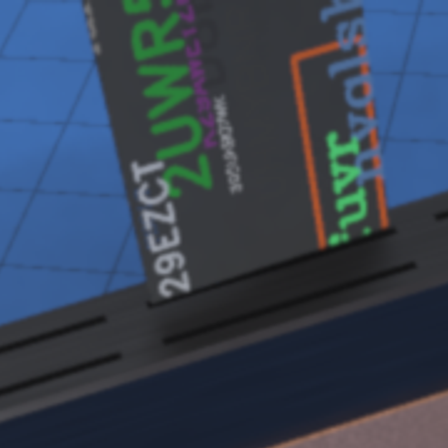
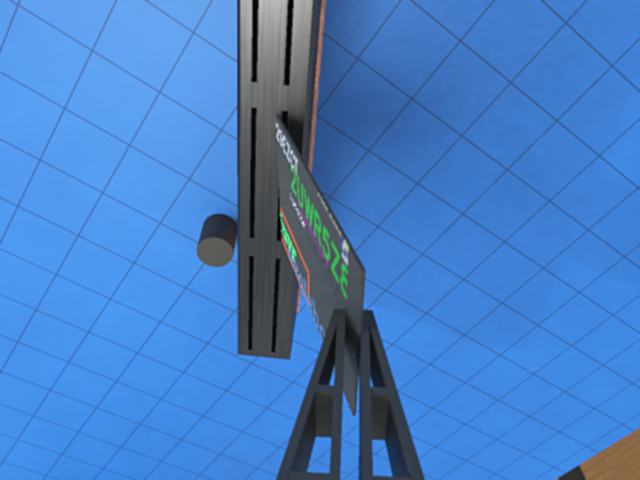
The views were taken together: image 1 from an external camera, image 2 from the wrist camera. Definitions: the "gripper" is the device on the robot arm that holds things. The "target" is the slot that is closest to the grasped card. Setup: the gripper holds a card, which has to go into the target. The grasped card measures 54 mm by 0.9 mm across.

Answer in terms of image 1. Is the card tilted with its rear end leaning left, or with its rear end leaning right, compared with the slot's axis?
left
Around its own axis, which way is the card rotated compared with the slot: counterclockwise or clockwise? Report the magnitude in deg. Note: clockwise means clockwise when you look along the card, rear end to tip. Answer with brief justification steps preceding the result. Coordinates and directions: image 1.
Across its tip, its midline runs from x=157, y=301 to x=383, y=227
Matched to the slot, that would run from x=154, y=297 to x=387, y=230
So it's rolled about 5° counterclockwise
Answer: 5° counterclockwise
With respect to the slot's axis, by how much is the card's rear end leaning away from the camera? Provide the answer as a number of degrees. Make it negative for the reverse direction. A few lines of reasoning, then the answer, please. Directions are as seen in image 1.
If it were straight, the card would be seen about 45° from end-on
It's seen about 65° from end-on
Its rear end leans 65 - 45 = 20° away from the camera, so its tip points towards the camera
Answer: +20
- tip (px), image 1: x=272, y=263
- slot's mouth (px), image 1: x=273, y=267
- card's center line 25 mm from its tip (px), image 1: x=252, y=147
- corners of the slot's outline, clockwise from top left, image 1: x=147, y=301, x=393, y=227, x=396, y=233, x=150, y=308
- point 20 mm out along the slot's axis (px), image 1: x=266, y=194
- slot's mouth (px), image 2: x=281, y=180
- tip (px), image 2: x=280, y=182
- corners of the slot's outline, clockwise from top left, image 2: x=282, y=111, x=288, y=111, x=281, y=240, x=276, y=240
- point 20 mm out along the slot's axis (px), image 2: x=275, y=208
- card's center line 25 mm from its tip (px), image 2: x=297, y=219
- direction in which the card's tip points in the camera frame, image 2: [-0.29, -0.58, 0.76]
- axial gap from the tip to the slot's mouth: 1.6 mm
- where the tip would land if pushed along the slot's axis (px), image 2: x=280, y=180
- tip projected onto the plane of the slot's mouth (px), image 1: x=273, y=269
